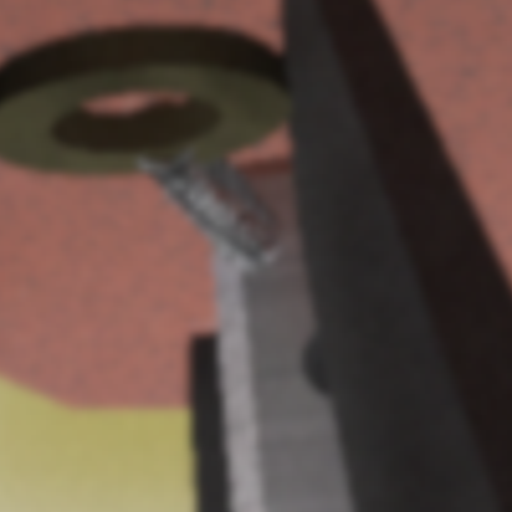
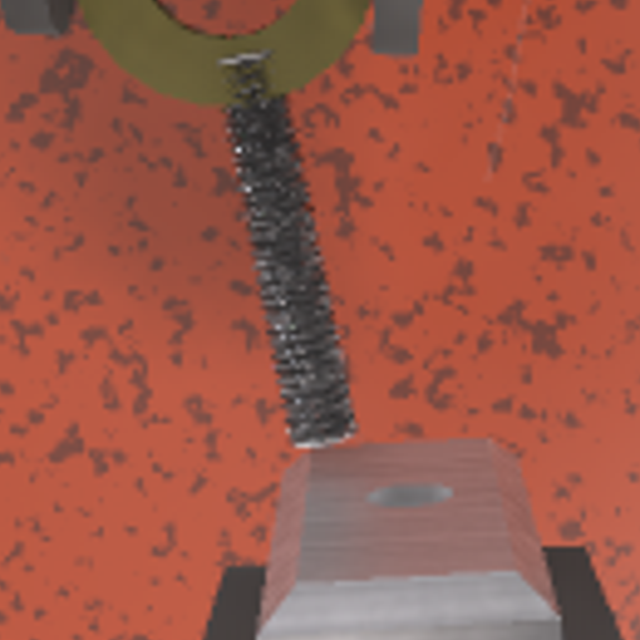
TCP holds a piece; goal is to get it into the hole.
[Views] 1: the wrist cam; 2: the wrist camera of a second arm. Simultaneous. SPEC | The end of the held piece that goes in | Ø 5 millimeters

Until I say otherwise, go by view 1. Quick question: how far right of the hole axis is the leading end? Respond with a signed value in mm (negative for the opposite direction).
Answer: -4.2

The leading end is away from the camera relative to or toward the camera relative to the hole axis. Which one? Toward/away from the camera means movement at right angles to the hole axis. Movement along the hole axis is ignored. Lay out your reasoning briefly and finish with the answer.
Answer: View 1: leading end at (250, 237), hole at (338, 360)
View 2: leading end at (324, 438), hole at (409, 495)
Let g be the gap along the axis, d the offset away from view 1's camera, and s the offset to the right in view 1
s ≈ -4.2 mm
In view 1 it looks 10.1 mm out along the axis: 0.24 g + 0.97 d + 0.05 s = 10.1
In view 2 it looks 4.2 mm out along the axis: 0.97 g + 0.25 d + 0.04 s = 4.2
Solving: g = 1.9 mm, d = 10.2 mm
Final answer: Away
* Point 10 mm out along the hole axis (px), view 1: (331, 325)
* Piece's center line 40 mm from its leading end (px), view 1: (104, 66)
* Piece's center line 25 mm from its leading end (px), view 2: (250, 75)
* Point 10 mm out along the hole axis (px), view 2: (402, 341)
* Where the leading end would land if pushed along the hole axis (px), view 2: (325, 464)
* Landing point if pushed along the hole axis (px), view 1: (252, 244)
